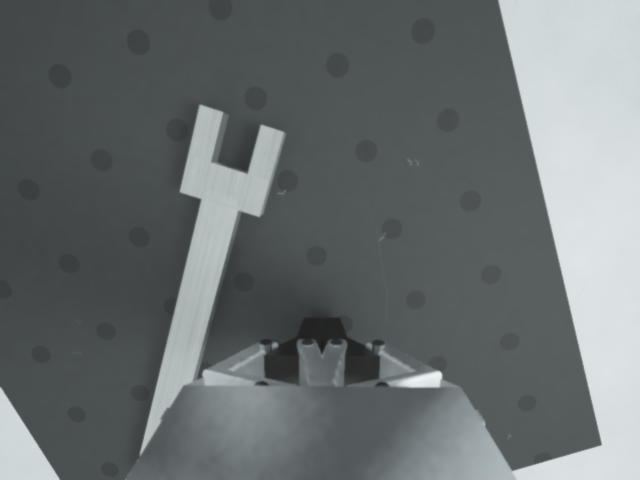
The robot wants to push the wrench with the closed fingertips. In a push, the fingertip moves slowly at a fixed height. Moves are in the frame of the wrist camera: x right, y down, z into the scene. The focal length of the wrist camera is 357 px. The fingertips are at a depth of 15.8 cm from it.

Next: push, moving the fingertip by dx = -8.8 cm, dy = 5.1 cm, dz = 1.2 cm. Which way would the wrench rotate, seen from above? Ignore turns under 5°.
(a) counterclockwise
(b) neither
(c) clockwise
c
